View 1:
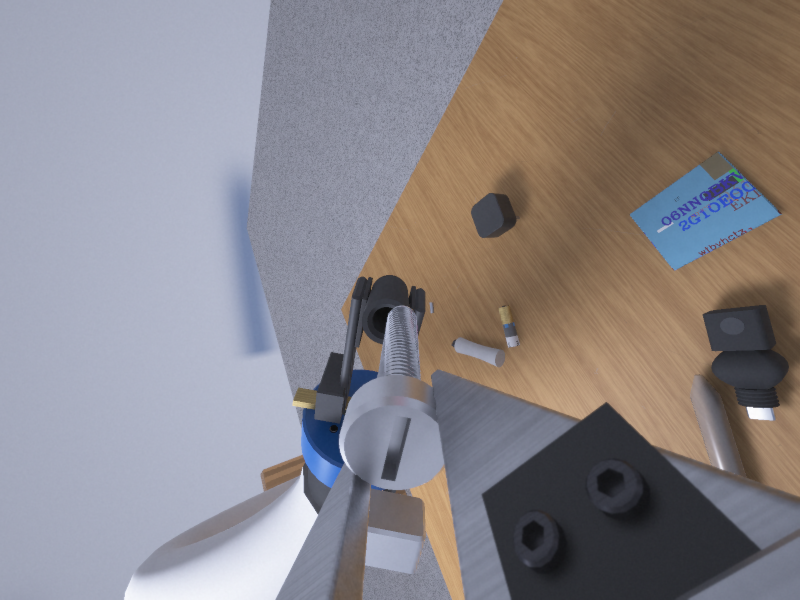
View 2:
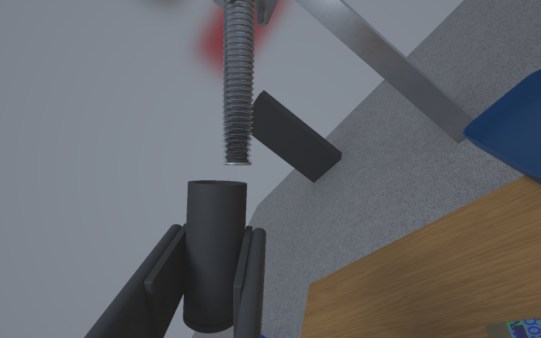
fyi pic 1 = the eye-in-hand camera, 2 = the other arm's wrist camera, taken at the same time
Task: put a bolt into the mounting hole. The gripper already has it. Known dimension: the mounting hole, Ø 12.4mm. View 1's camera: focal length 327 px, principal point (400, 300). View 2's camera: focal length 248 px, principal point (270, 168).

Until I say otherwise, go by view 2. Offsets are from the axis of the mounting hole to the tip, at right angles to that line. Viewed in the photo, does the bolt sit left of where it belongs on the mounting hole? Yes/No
No

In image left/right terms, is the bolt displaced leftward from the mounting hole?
No

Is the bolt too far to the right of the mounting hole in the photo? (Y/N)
Y

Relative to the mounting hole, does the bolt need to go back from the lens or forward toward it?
Forward toward the lens, 4 mm.

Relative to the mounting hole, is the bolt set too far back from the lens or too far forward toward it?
Too far back from the lens, 4 mm.

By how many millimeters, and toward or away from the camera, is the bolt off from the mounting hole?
4 mm away from the camera.
